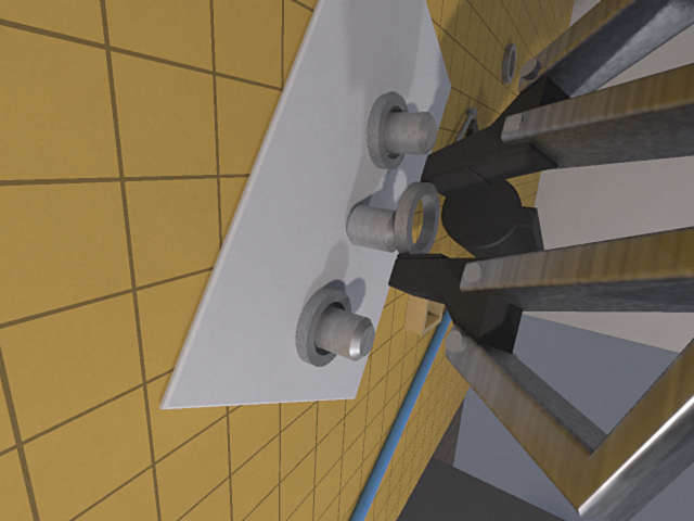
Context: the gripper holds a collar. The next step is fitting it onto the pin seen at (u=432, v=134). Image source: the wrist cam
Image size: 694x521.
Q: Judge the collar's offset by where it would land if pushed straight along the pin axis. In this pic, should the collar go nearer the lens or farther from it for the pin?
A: Farther
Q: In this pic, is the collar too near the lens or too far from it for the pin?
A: Too near
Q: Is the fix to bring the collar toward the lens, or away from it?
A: Away from the lens, 9.7 mm.
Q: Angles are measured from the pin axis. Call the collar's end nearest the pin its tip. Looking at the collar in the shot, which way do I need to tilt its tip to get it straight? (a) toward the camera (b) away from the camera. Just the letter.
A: a
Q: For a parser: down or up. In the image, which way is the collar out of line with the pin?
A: down
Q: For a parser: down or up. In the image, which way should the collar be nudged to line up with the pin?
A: up
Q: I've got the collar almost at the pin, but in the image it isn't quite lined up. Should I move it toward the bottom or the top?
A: top
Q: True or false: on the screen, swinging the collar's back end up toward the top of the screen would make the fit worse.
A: True
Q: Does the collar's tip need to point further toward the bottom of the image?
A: No
